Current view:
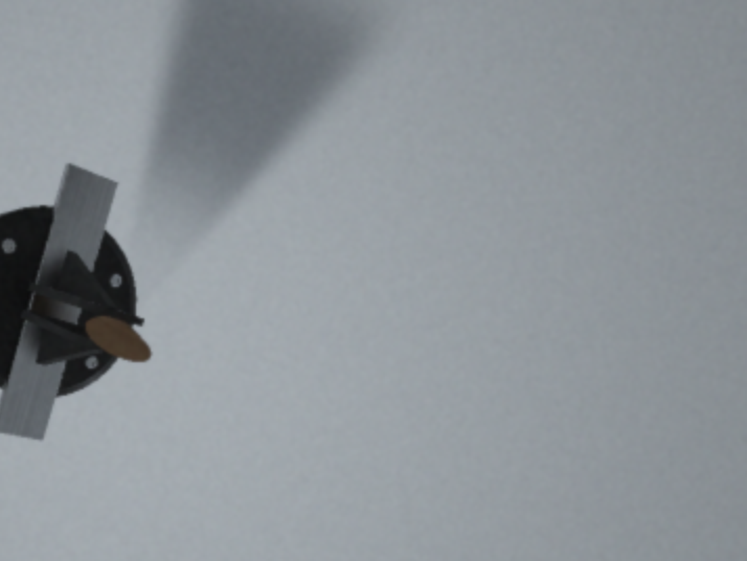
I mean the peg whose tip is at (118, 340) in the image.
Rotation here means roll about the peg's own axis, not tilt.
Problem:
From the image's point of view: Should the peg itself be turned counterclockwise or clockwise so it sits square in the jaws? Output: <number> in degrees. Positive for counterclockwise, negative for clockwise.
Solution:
12
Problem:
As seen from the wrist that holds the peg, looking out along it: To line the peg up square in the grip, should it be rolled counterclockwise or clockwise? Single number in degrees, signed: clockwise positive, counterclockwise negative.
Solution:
12
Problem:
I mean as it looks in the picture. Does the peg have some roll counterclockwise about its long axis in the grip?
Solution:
No
